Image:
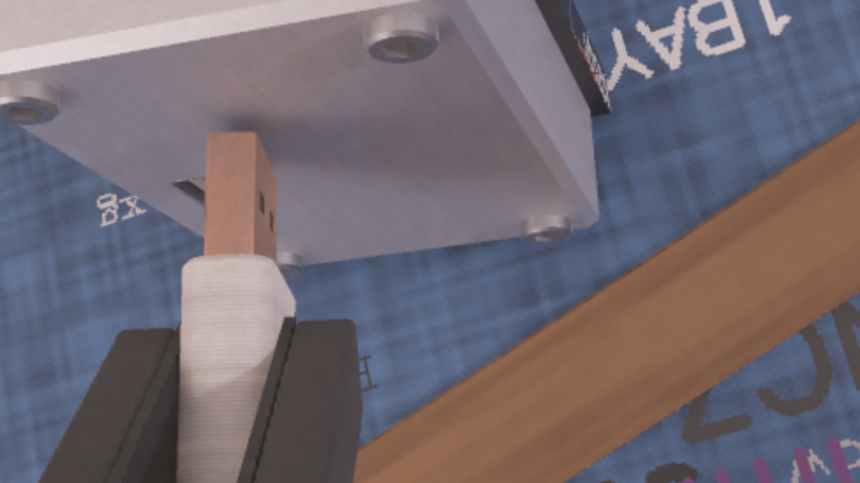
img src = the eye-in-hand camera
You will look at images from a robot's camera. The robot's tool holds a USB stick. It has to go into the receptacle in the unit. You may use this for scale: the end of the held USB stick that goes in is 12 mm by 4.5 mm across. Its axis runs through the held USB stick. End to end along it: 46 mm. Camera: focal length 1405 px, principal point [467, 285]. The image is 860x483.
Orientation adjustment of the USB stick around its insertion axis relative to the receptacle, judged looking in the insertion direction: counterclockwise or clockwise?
counterclockwise

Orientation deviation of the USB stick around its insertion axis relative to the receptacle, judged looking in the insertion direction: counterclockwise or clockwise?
clockwise

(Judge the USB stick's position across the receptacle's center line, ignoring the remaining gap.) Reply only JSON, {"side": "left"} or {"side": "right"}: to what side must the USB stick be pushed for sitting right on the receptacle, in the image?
{"side": "left"}

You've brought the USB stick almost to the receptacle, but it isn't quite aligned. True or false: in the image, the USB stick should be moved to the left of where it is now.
True

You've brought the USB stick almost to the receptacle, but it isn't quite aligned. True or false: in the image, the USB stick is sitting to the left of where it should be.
False

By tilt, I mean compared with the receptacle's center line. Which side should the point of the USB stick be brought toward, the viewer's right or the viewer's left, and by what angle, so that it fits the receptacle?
The viewer's left, 2°

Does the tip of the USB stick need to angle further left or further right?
Further left

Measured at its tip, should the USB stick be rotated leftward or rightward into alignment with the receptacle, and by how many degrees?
Leftward, 2°

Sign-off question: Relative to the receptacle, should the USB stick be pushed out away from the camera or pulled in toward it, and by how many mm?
Out away from the camera, 17 mm

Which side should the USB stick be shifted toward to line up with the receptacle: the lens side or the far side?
the far side

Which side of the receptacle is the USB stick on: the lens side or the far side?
the lens side
